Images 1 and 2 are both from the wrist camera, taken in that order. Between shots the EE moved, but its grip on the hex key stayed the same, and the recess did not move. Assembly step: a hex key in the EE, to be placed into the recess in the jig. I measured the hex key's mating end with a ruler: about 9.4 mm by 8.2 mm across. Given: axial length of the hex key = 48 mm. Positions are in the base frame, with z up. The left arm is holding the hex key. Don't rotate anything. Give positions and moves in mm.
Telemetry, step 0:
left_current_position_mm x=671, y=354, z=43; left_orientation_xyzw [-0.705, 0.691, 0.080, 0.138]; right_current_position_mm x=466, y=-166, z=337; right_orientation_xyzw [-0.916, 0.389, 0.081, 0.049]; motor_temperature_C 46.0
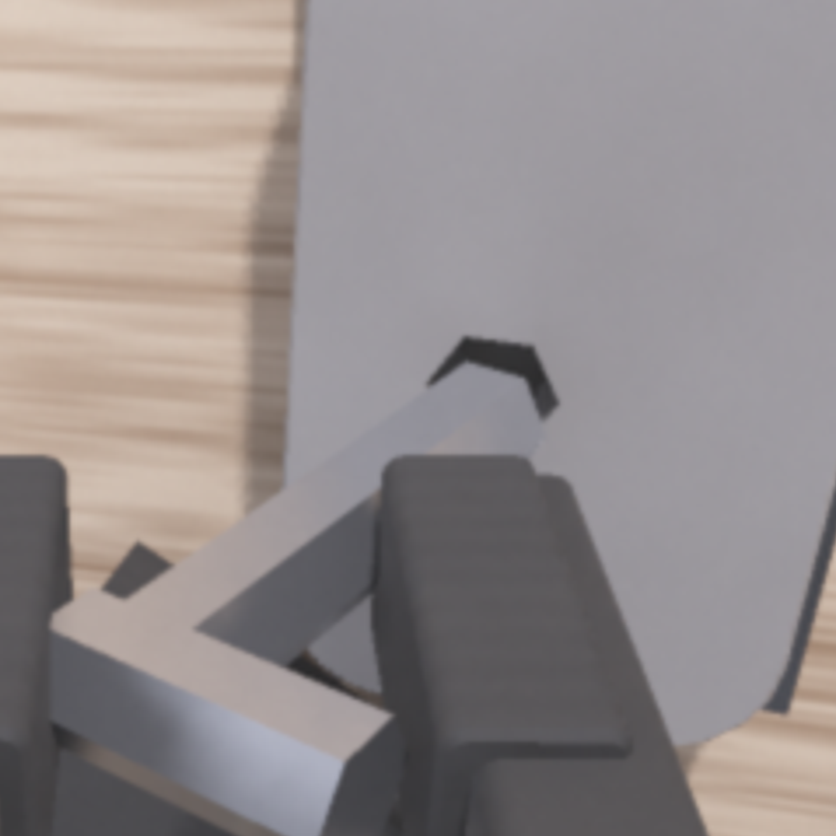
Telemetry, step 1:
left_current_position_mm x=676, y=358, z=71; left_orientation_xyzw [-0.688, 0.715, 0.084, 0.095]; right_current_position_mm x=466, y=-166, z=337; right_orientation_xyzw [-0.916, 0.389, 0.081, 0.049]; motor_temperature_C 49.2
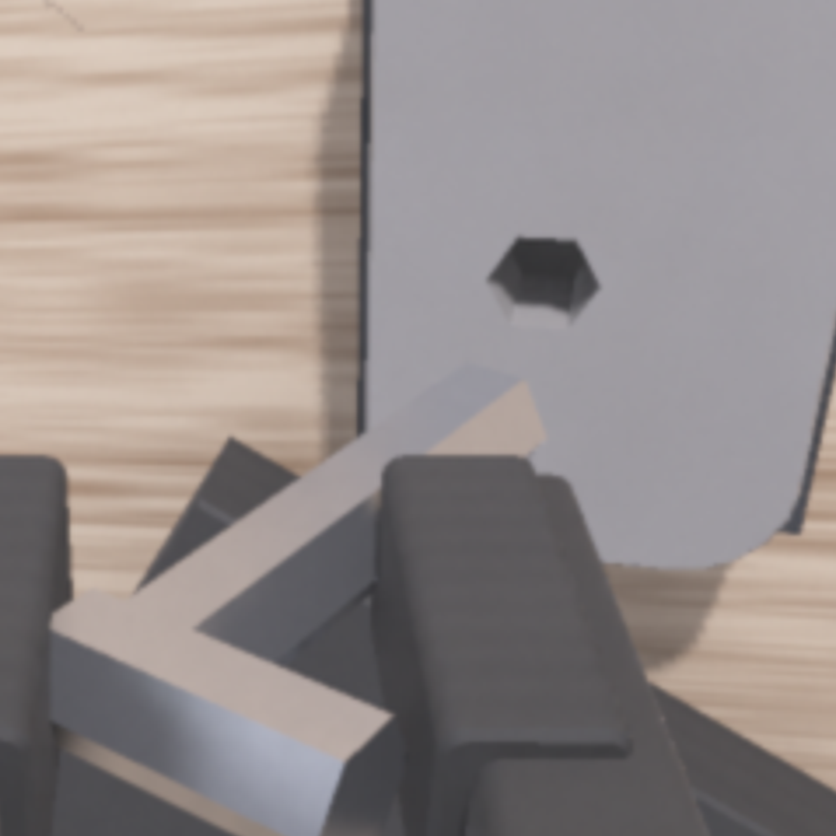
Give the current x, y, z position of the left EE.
x=676, y=358, z=71
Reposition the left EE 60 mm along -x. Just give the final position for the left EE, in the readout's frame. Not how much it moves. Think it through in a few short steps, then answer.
Now at x=676, y=358, z=71
Move by x=-60, y=0, z=0
x: 676 - 60 = 616
y: 358 + 0 = 358
z: 71 + 0 = 71
=> x=616, y=358, z=71
